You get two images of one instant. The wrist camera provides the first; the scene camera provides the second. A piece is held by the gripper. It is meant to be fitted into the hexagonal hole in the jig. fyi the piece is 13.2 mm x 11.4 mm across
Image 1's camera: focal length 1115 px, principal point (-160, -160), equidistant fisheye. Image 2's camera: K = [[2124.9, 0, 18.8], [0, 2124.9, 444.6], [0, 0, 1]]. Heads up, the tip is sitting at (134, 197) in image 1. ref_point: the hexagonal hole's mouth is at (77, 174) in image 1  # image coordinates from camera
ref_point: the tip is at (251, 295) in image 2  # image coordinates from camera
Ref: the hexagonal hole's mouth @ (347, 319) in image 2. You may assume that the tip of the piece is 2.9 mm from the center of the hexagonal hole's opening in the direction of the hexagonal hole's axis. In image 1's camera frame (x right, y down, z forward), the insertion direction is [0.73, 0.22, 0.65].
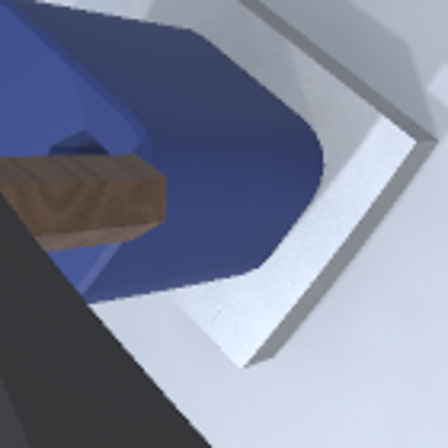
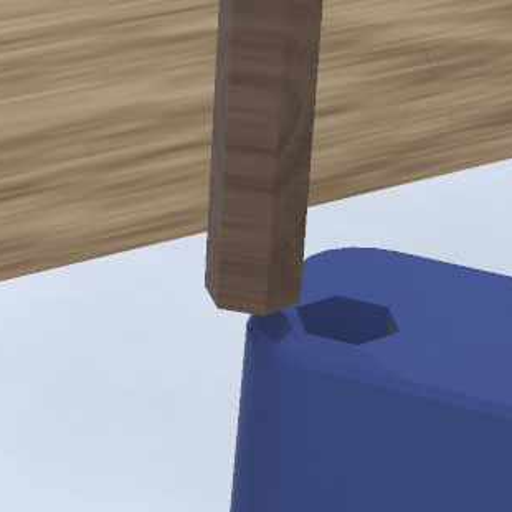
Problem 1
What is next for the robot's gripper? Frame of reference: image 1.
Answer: Turn the piece 7° clockwise, as seen from its rear end. Shift the piece 3.9 mm toward the top of the picture and 12.4 mm away from the viewer. Then guide it straight in.
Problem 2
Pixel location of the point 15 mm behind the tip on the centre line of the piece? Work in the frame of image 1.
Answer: (79, 201)
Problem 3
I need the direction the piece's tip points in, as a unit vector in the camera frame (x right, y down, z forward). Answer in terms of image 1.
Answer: [0.72, 0.21, 0.66]
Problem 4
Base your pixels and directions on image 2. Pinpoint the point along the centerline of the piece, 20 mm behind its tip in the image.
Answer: (260, 156)
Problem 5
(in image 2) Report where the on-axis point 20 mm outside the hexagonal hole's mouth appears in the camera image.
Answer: (363, 182)
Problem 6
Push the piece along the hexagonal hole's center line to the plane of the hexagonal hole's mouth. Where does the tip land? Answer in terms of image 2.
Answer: (250, 315)
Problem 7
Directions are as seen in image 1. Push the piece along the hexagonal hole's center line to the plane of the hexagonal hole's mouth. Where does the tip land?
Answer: (144, 196)
